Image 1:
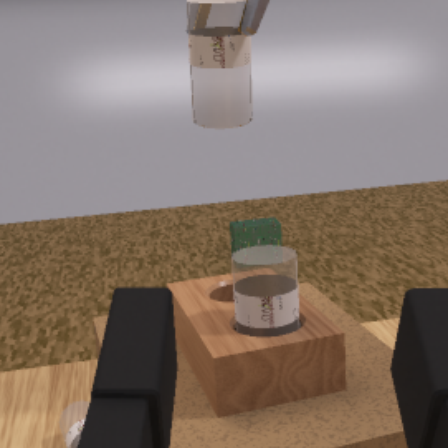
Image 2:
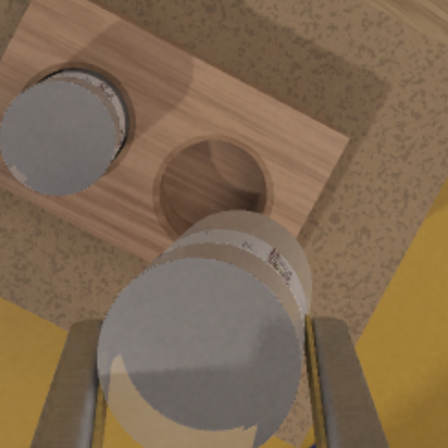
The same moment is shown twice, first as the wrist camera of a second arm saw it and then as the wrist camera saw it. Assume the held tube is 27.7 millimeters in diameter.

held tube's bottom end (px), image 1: (222,121)
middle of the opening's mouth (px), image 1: (239,290)
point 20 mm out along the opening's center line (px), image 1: (236,250)
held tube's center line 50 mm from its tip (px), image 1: (218,9)
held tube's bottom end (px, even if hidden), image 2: (238,282)
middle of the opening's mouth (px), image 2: (213,195)
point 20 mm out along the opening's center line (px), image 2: (213,210)
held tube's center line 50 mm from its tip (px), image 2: (202,352)
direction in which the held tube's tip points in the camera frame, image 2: [0.11, 0.03, 0.99]
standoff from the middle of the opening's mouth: 81.9 mm
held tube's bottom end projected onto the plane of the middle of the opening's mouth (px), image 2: (229,196)
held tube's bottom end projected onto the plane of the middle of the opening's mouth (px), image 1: (233,288)
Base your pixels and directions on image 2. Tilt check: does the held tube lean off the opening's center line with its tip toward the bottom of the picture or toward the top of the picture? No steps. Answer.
down
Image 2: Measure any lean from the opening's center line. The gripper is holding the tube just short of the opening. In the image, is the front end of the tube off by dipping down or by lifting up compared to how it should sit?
down
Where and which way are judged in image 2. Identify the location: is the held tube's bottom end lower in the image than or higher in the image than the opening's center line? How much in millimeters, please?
lower, 0.4 mm
